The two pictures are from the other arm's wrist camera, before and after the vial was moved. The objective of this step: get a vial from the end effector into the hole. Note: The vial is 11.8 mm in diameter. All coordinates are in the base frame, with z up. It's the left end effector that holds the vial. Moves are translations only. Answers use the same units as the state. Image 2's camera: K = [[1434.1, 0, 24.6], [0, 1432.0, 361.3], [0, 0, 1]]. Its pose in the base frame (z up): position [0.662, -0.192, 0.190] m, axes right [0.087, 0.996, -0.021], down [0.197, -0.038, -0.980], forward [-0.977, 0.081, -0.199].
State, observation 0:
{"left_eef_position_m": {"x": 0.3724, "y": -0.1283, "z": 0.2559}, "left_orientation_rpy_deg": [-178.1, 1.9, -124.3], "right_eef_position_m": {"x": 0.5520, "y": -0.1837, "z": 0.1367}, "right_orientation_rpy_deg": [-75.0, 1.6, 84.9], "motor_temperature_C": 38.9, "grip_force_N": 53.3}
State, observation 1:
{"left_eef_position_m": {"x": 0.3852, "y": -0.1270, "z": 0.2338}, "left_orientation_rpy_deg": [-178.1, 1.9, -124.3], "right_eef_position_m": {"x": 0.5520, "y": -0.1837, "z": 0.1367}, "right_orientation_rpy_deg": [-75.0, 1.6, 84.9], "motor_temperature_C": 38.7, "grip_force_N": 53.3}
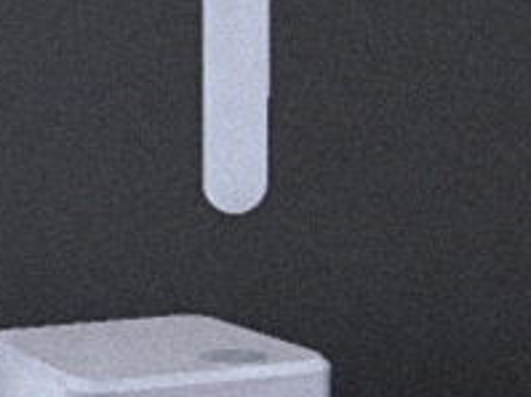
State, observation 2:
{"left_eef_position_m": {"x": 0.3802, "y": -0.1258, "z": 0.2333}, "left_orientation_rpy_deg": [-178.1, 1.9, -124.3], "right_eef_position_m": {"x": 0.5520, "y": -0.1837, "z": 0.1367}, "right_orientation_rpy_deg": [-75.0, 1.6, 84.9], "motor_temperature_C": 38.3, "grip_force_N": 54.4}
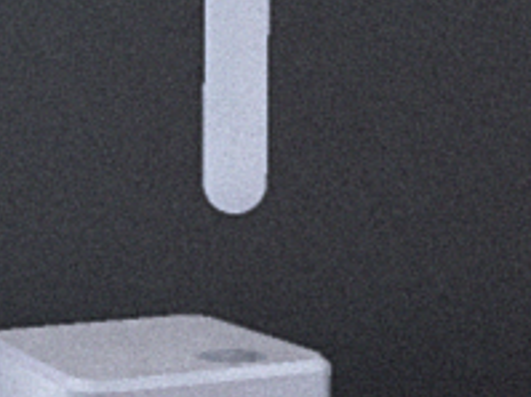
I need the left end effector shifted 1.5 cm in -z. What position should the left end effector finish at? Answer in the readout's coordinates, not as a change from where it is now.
{"x": 0.3802, "y": -0.1258, "z": 0.2183}
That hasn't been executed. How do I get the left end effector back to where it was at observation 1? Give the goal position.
{"x": 0.3852, "y": -0.1270, "z": 0.2338}
